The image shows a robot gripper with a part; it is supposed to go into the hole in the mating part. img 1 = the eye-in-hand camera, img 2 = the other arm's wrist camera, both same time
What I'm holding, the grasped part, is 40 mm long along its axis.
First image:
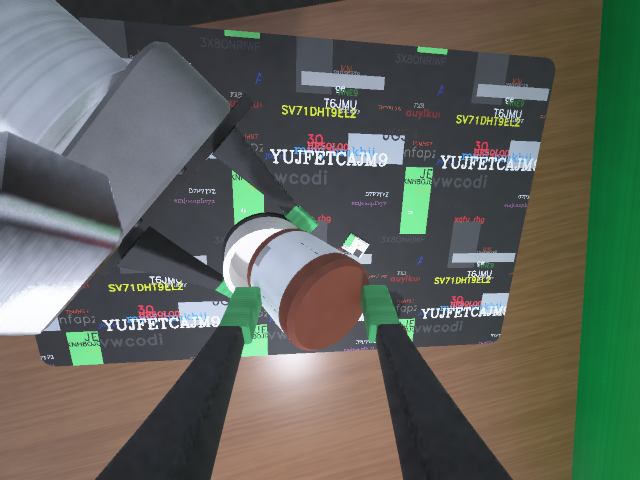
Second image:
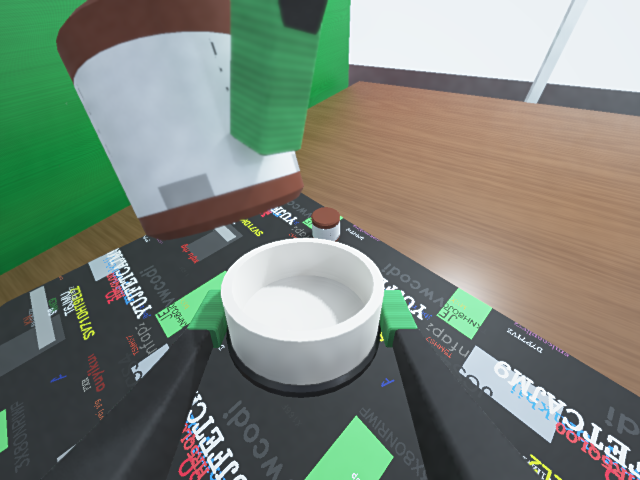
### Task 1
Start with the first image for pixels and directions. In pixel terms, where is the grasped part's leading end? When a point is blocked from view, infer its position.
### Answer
(284, 265)
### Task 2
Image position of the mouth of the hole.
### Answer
(270, 269)
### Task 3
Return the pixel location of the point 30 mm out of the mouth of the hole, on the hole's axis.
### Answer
(276, 301)
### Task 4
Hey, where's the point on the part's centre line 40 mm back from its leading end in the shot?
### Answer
(335, 308)
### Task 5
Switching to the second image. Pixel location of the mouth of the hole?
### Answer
(303, 276)
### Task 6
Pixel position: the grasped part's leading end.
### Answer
(233, 214)
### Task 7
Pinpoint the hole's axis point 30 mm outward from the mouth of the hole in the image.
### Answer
(302, 194)
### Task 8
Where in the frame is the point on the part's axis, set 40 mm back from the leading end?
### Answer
(169, 42)
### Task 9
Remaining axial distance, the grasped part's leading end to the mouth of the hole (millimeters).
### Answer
27.9 mm
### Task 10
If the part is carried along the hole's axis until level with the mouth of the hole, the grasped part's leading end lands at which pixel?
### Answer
(246, 295)
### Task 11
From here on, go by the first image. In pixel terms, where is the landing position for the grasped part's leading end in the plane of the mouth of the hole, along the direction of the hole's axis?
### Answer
(277, 240)
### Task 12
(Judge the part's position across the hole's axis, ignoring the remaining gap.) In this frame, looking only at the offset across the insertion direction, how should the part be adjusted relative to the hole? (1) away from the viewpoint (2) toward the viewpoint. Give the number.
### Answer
1
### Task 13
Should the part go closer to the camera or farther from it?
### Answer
Farther
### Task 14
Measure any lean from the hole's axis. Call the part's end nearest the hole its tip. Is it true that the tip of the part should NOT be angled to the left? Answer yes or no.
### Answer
yes
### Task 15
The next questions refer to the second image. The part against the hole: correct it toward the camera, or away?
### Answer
away
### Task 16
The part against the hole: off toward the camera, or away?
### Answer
toward the camera
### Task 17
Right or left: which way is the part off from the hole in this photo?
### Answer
It's off to the left.
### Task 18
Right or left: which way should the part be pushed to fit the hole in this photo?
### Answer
It should be pushed to the right.
